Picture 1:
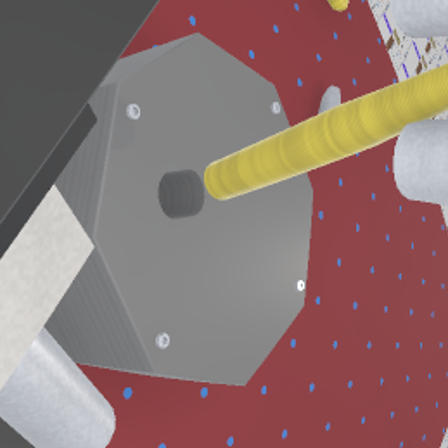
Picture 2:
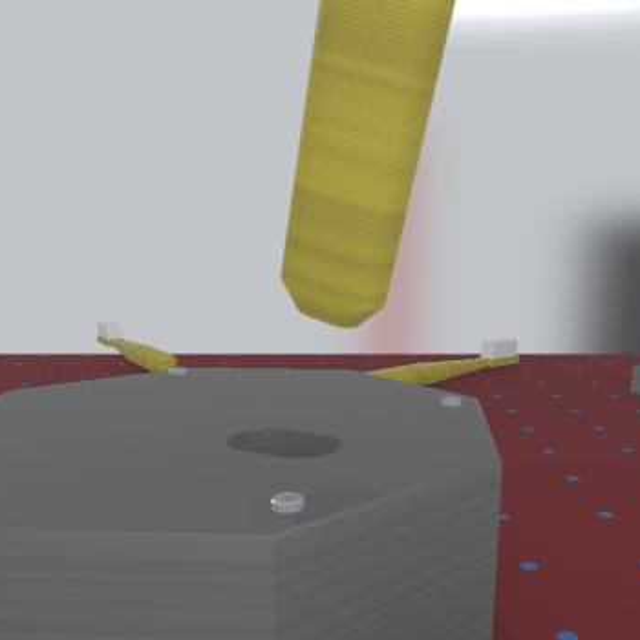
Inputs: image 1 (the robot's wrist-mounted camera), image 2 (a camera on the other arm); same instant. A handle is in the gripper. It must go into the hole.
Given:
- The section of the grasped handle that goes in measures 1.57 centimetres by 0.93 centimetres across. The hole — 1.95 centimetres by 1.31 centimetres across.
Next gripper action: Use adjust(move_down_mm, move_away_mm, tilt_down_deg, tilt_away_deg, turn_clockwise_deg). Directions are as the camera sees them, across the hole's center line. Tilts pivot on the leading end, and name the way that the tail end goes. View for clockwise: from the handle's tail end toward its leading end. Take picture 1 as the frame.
adjust(1.8, 9.7, 8, 17, 5)
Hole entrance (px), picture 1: (182, 193)
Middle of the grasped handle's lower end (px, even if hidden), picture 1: (221, 181)
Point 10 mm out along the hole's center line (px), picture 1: (211, 190)
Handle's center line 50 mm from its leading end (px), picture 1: (371, 119)
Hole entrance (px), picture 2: (284, 442)
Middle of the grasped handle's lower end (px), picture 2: (328, 315)
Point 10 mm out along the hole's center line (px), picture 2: (282, 381)
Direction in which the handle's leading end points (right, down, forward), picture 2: [-0.22, 0.84, 0.50]
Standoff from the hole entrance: 20.9 mm
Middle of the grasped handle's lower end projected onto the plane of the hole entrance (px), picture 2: (331, 453)
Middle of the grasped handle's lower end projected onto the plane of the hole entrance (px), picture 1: (157, 190)
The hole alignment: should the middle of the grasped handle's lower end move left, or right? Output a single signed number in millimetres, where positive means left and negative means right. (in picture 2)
+7.1
